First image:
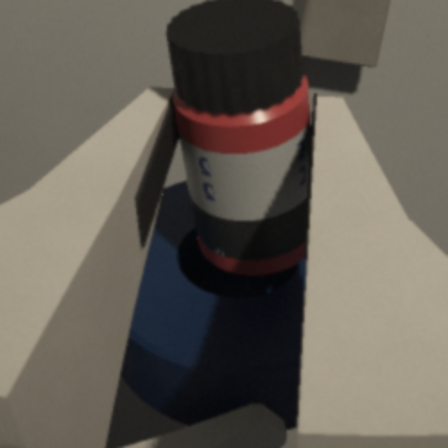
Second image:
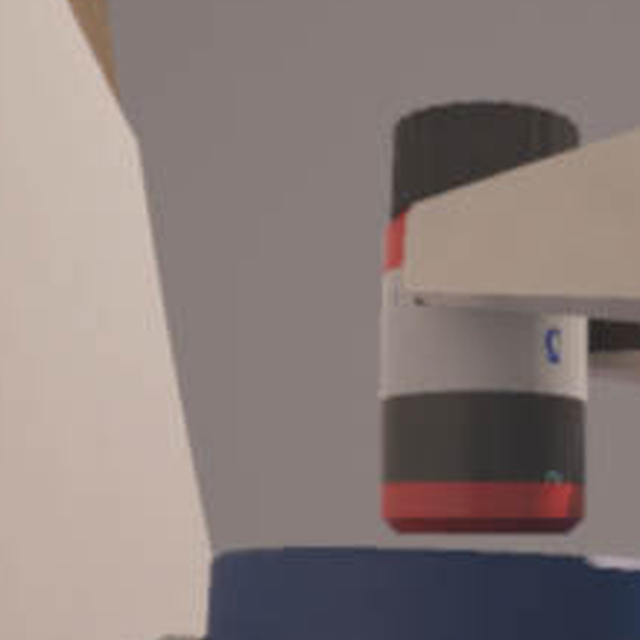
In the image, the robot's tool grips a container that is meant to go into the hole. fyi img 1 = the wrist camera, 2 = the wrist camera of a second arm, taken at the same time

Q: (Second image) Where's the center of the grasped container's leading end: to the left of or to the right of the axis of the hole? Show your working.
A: Leading end at [482, 534], hole at [466, 570]
Gap along the axis ≈ 4.8 mm
Pushed straight in, it lands at [481, 572]
Its miss has a component of 15.1 px right
Scale that way ≈ 8.14 px/mm
Offset = 15.1 / 8.14 = 1.9 mm
Final answer: Right
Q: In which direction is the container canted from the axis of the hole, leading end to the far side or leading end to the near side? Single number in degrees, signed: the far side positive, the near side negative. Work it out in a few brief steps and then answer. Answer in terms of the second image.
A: Leading end at [482, 534]
50 mm back along its center line: [485, 148]
If it were straight, that would be at [498, 159]
The difference has a component of 12.6 px to the near side
At about 2.87 px/mm, that's 12.6 / 2.87 = 4.4 mm
Its back end leans asin(4.4 / 50) = 5° that way, so its leading end points to the far side
Final answer: 5
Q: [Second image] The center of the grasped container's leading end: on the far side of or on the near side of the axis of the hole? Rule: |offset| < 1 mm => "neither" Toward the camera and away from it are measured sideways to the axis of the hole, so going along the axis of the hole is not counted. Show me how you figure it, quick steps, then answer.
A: The second image: leading end at [482, 534], hole at [466, 570]
The first image: leading end at [259, 240], hole at [238, 254]
Let g be the gap along the axis, d the offset away from the second image's camera, and s the offset to the right in the second image
s ≈ 1.9 mm
In the second image it looks 4.5 mm out along the axis: 1.0 g - 0.07 d = 4.5
In the first image it looks 4.7 mm across the axis (right is positive): 0.97 d + 0.22 s = 4.7
Solving: g = 4.8 mm, d = 4.4 mm
Final answer: Far side
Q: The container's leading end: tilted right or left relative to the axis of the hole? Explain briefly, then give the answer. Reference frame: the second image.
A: Leading end at [482, 534]
50 mm back along its center line: [485, 148]
If it were straight, that would be at [498, 159]
The difference has a component of 13.5 px left
At about 7.55 px/mm, that's 13.5 / 7.55 = 1.8 mm
Its back end leans asin(1.8 / 50) = 2° that way, so its leading end points right
Final answer: Right
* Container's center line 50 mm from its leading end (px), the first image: [233, 33]
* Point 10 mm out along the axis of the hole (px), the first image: [237, 220]
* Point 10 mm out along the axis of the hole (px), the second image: [469, 488]
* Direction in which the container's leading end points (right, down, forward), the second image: [0.01, 0.99, -0.12]
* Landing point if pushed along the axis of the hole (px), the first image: [260, 256]
